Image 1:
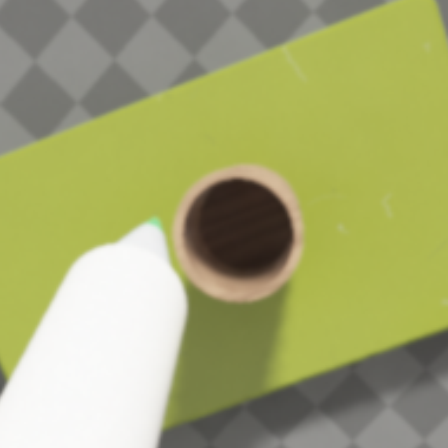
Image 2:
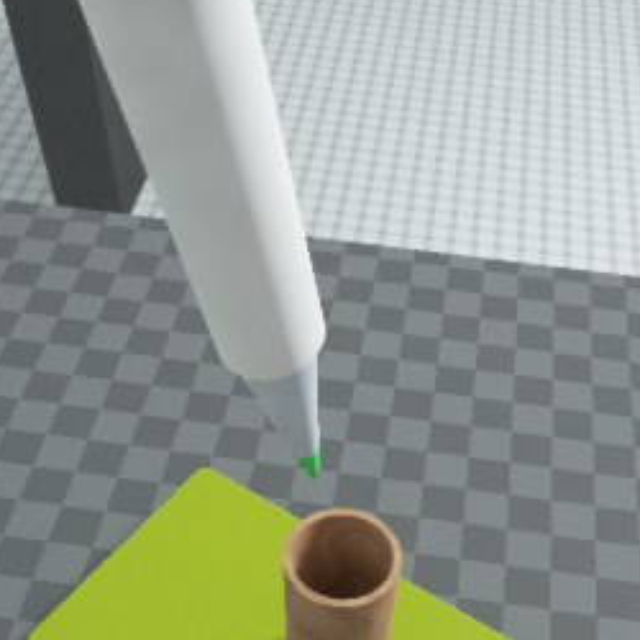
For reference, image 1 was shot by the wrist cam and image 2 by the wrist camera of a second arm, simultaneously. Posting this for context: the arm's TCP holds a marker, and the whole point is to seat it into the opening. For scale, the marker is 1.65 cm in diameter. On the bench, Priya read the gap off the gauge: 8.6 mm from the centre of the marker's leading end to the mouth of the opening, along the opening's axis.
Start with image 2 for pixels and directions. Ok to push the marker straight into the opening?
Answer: Not yet. Swing the marker's rear end 10 degrees right and 8 degrees away from the camera, pivoting on its leading end. Move the marker 5.9 mm right and 12.3 mm towards the camera. Then push it straight in.
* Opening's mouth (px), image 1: (238, 235)
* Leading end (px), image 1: (155, 223)
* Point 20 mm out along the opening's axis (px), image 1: (232, 245)
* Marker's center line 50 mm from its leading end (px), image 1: (113, 336)
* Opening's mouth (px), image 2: (342, 555)
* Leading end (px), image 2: (313, 475)
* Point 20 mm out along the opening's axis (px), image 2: (346, 489)
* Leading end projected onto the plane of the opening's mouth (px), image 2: (313, 503)
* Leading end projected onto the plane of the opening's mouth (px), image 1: (161, 220)
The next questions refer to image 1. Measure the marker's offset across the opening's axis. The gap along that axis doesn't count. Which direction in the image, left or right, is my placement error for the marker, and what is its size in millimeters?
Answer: Left, 13.4 mm
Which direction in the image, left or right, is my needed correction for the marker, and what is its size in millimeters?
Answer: Right, 13.4 mm
